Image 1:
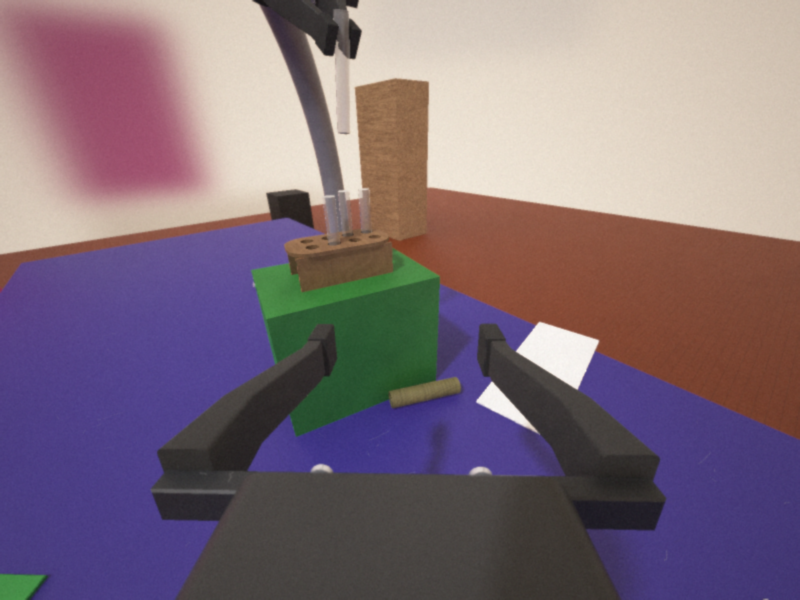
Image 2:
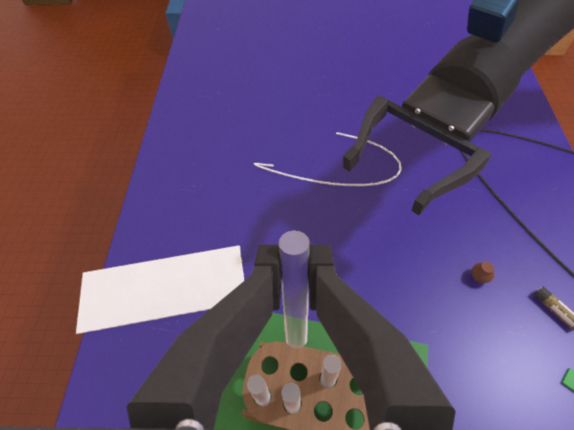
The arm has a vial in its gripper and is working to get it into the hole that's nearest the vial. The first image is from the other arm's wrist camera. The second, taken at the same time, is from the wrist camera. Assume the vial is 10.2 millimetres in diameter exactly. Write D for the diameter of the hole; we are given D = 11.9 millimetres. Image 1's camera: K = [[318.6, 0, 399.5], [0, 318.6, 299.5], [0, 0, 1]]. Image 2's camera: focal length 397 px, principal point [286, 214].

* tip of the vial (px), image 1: [343, 133]
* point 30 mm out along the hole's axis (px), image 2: [298, 360]

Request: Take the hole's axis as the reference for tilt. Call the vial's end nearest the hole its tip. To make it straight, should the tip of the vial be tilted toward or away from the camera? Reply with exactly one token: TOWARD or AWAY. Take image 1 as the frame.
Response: TOWARD

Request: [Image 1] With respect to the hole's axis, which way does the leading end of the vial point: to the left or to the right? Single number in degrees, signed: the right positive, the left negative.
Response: -4.4

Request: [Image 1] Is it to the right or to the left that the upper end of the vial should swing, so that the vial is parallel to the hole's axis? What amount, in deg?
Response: 4.4 degrees left
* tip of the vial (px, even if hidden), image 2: [296, 339]
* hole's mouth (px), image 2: [298, 371]
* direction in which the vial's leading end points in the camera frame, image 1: [-0.08, 0.82, 0.57]
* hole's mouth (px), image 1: [355, 239]
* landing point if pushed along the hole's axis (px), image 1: [353, 239]
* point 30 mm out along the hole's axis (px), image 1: [352, 206]
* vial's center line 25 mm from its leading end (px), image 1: [342, 96]

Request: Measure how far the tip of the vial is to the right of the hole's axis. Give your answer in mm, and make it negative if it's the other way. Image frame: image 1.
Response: -1.5

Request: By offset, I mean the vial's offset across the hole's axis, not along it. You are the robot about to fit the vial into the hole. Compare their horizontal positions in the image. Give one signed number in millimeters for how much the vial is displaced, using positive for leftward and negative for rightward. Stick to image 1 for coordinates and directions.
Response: +1.5 mm

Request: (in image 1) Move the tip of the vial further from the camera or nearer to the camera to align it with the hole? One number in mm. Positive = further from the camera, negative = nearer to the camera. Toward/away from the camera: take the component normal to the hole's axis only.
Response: -3.3
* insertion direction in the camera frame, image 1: [0.02, 0.89, 0.46]
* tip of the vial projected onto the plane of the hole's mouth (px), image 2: [298, 377]
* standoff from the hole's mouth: 86.4 mm
